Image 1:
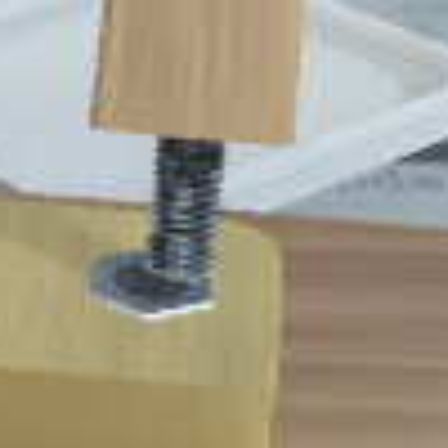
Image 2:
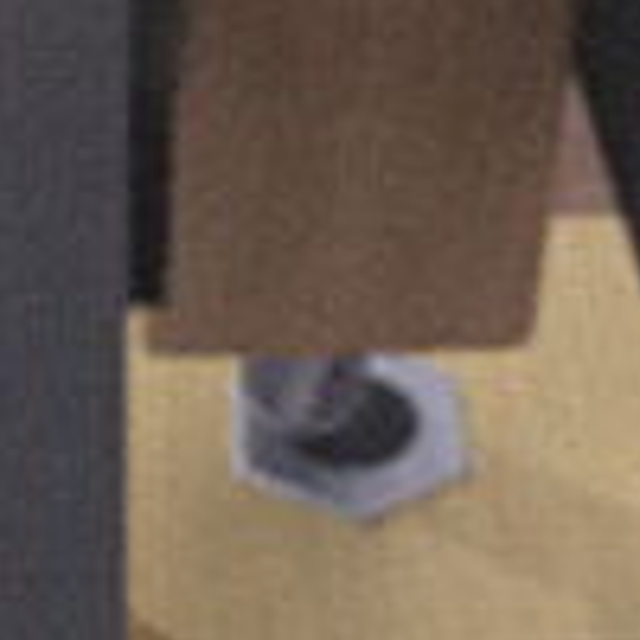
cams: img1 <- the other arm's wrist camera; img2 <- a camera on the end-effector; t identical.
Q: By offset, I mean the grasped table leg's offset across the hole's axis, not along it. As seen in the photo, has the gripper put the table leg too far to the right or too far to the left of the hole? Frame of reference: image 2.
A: It has put it too far to the left.

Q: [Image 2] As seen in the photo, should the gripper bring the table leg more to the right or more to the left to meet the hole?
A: It should bring it more to the right.

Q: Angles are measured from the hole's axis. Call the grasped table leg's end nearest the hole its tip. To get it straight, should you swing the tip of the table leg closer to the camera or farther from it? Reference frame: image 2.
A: closer

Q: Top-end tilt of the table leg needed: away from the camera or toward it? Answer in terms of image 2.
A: The top end needs tilting 9° away from the camera.

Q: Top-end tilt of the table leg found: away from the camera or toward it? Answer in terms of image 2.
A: The top end is tilted 9° toward the camera.
